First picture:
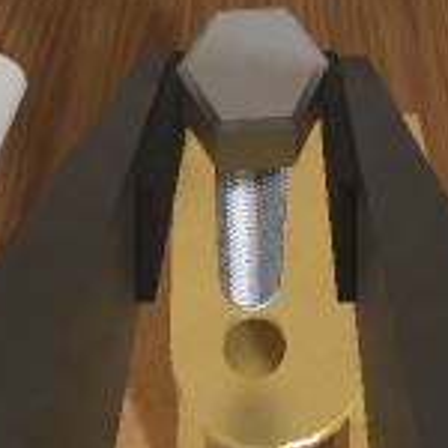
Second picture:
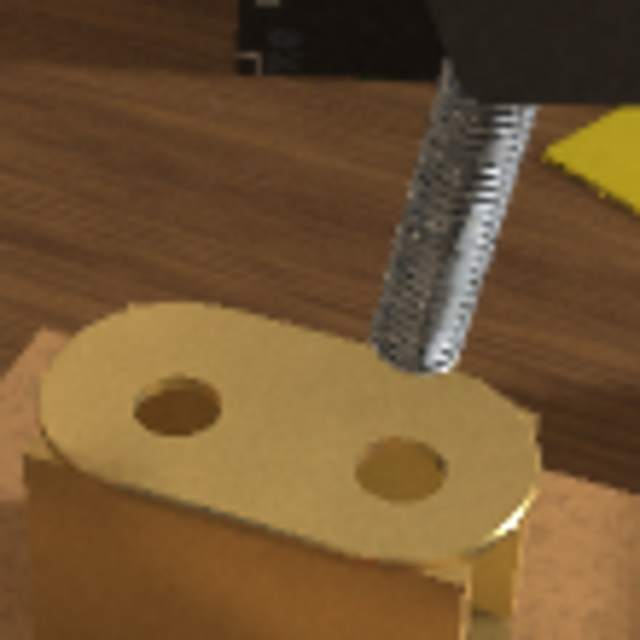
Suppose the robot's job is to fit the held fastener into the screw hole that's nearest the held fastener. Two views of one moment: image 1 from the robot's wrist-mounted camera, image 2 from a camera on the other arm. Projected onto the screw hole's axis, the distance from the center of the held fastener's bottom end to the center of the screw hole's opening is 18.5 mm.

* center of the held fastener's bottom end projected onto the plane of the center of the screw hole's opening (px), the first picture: (251, 348)
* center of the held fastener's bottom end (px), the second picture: (413, 345)

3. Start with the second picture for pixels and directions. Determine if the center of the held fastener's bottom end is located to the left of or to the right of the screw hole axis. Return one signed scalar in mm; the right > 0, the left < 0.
+0.5
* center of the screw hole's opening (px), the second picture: (400, 469)

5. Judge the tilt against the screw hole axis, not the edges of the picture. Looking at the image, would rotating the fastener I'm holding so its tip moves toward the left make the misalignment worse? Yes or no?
Yes

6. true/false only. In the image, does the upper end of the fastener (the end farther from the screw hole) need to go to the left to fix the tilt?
true

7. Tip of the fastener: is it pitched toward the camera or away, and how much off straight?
Away, 2°

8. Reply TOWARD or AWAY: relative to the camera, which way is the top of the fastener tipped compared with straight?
TOWARD
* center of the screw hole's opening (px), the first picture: (254, 343)
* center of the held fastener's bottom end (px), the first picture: (250, 276)
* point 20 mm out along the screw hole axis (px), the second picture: (409, 330)
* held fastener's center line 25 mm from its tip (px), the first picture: (251, 195)
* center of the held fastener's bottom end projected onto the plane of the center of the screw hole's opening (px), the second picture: (404, 473)
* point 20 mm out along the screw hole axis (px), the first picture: (252, 265)
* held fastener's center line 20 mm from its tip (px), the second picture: (456, 202)

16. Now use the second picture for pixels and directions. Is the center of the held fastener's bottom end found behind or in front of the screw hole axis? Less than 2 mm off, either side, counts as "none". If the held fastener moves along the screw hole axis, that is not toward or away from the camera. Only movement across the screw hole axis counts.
none

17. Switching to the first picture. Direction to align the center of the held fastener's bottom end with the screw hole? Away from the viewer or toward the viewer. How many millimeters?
0.7 mm away
